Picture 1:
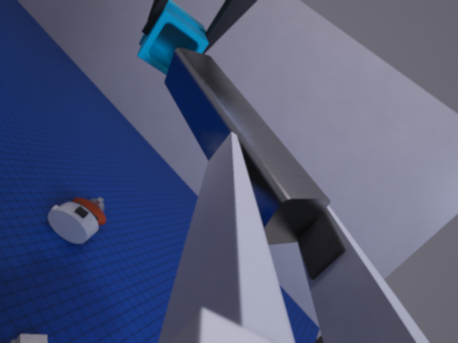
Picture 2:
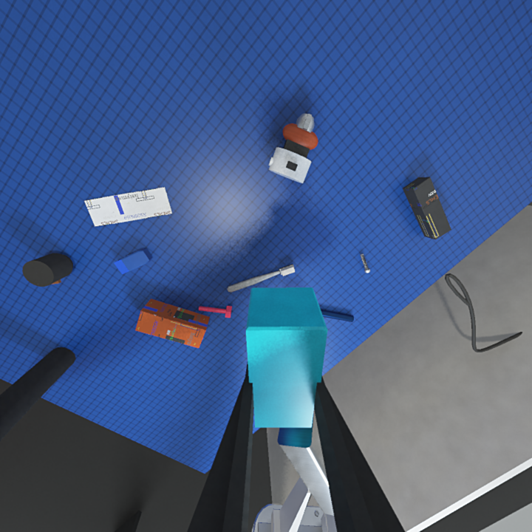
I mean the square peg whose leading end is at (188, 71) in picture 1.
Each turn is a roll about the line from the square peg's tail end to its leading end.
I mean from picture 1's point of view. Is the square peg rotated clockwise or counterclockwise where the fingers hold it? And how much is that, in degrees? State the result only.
counterclockwise, 15°
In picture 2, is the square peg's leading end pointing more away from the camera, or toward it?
toward
